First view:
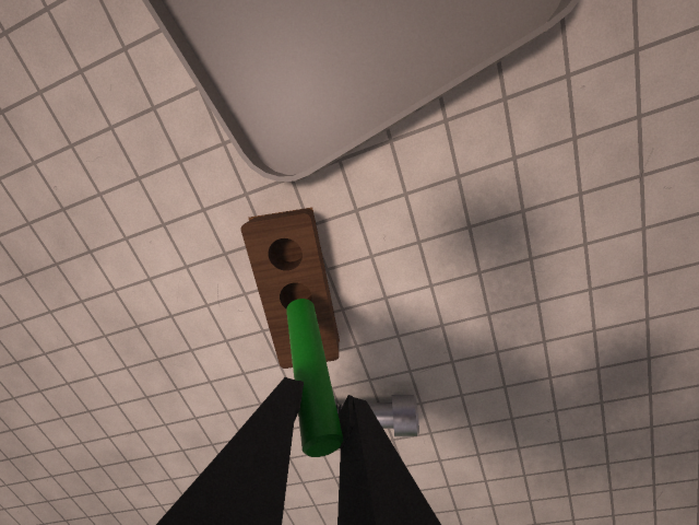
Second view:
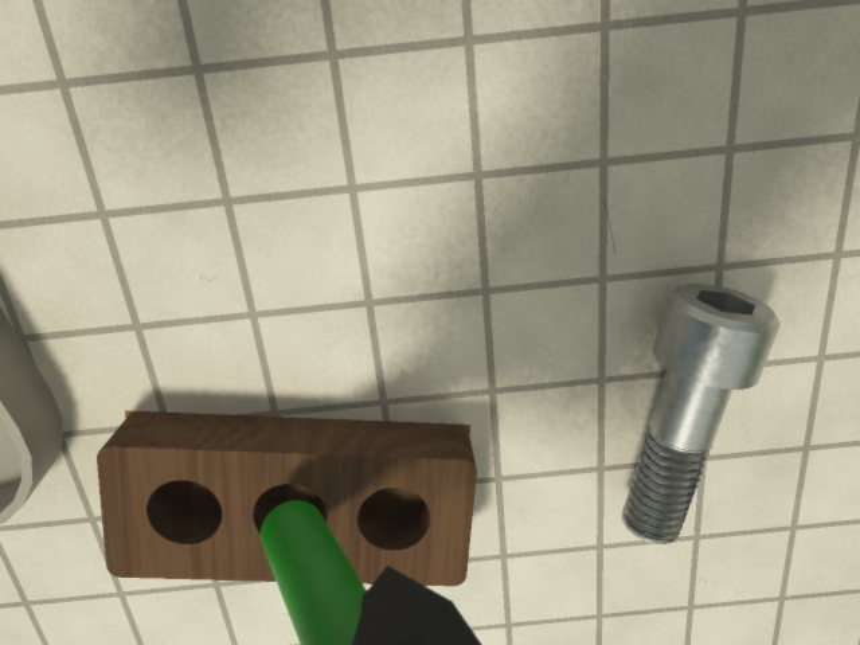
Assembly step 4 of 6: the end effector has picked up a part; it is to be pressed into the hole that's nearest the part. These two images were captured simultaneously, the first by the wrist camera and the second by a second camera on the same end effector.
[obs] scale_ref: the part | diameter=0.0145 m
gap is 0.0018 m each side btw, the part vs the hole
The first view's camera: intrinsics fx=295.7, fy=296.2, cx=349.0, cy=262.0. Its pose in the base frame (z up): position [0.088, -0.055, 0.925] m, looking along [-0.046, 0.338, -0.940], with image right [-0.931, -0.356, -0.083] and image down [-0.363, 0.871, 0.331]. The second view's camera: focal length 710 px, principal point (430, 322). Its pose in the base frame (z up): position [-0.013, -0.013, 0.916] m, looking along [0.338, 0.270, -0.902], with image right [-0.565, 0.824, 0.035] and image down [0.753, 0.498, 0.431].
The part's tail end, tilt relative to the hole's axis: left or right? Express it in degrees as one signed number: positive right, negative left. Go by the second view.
+17.3

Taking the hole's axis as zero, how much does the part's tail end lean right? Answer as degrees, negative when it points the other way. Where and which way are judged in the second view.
+17.3

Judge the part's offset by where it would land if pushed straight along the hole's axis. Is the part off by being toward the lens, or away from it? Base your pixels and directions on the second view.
Toward the lens, 3.5 mm.

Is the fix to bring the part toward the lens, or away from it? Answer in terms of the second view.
Away from the lens, 3.5 mm.

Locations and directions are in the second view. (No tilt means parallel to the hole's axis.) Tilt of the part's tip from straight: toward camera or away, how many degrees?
Away, 13.1°

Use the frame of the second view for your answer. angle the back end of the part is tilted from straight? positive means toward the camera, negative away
+13.1°

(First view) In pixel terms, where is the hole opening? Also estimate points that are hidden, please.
(295, 297)

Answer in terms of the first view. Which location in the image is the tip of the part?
(300, 307)

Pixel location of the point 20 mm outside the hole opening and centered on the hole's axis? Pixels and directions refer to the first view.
(290, 314)

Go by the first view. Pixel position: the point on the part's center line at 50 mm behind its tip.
(314, 394)

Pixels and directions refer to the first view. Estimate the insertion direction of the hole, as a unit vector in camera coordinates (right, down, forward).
[-0.04, -0.31, 0.95]

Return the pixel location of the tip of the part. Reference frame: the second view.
(291, 528)

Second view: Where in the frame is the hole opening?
(290, 516)

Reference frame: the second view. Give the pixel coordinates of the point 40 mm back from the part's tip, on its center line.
(337, 622)

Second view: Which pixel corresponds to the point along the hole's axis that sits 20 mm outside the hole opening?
(277, 568)

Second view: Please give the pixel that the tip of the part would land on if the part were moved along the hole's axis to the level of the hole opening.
(297, 504)

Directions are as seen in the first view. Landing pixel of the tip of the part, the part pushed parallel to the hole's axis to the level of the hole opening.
(302, 299)
